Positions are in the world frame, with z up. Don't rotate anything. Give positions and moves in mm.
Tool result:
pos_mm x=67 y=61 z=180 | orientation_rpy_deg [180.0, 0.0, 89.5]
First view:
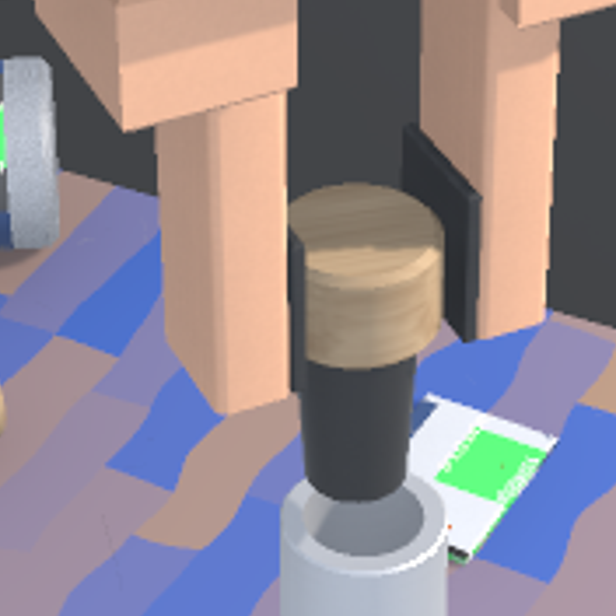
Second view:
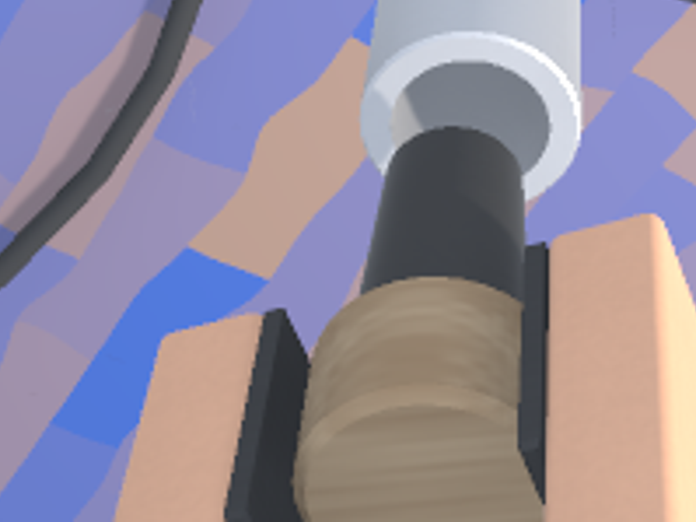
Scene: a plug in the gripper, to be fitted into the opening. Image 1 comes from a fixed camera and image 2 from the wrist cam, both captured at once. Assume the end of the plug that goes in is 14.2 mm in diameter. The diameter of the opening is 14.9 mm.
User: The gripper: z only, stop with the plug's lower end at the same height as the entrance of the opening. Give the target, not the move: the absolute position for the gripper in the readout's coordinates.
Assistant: x=67 y=61 z=172
